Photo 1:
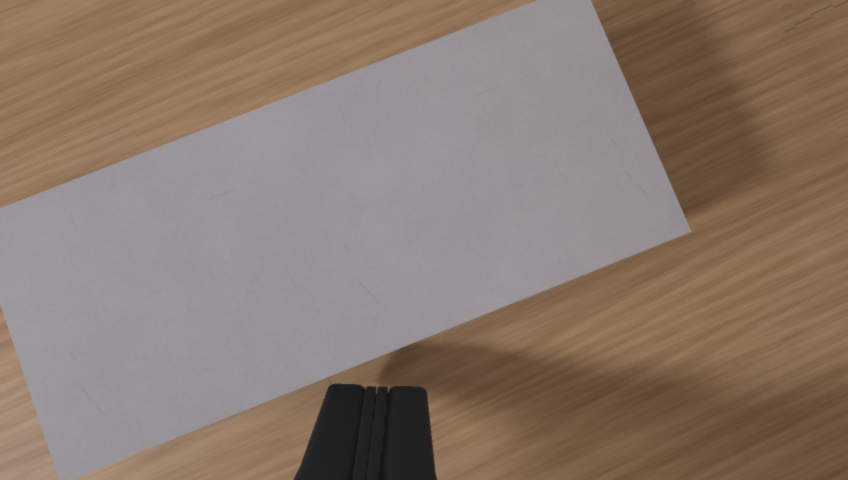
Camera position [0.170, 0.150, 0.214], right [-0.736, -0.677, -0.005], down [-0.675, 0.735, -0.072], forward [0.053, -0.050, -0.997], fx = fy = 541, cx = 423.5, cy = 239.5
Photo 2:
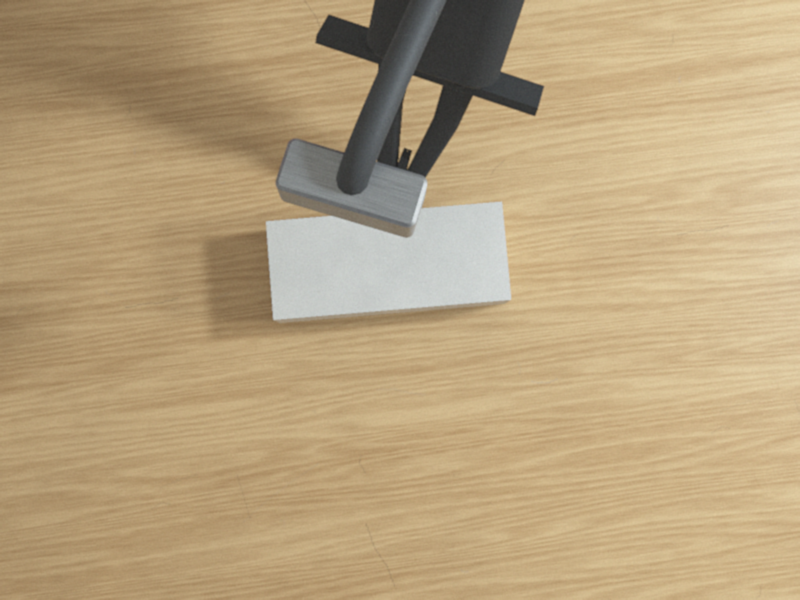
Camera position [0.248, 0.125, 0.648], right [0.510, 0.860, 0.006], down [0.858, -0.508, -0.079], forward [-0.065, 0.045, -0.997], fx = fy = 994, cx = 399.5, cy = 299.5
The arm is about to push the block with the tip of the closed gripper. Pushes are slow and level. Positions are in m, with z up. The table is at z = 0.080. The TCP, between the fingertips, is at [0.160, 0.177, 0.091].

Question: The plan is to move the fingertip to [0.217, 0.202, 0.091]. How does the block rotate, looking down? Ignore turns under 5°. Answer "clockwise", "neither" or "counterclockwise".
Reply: clockwise

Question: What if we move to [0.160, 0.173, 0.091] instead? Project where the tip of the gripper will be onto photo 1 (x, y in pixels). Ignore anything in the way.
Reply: [390, 385]

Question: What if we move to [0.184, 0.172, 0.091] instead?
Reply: [314, 307]
